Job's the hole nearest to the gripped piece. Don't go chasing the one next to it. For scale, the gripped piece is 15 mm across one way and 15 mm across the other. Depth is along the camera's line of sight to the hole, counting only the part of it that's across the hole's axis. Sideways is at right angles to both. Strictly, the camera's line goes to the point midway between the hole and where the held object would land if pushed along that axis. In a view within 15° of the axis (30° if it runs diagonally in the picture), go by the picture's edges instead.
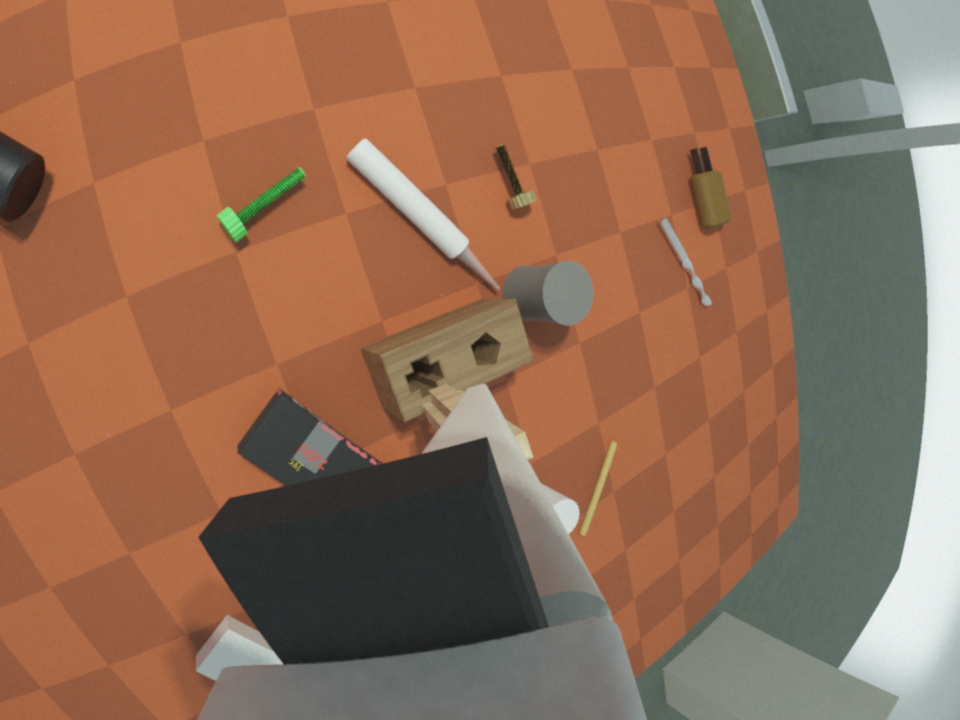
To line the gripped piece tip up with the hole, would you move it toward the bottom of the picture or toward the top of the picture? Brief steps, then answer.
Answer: Tip at (443, 405), hole at (425, 377)
Gap along the axis ≈ 24.2 mm
Pushed straight in, it lands at (420, 394)
Its miss has a component of 17.7 px toward the bottom of the picture
Scale that way ≈ 2.42 px/mm
Offset = 17.7 / 2.42 = 7.3 mm
So: up

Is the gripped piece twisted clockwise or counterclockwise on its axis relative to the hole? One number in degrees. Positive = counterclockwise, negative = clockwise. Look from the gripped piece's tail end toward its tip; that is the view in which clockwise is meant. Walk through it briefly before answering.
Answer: Across its tip, its midline runs from (427, 411) to (459, 398)
Matched to the hole, that would run from (427, 411) to (459, 398)
So it's rolled about 0°
So: 0

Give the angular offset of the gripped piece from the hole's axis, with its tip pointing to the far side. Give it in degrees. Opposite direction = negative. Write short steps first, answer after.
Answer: If it were straight, the gripped piece would be seen about 27° from end-on
It's seen about 16° from end-on
Its tail end leans 27 - 16 = 11° to the near side, so its tip points to the far side
So: 11

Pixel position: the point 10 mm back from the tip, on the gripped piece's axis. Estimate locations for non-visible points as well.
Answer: (449, 410)

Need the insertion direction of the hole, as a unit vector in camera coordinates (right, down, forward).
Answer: [-0.46, -0.10, 0.88]

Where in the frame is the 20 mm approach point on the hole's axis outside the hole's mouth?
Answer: (445, 384)
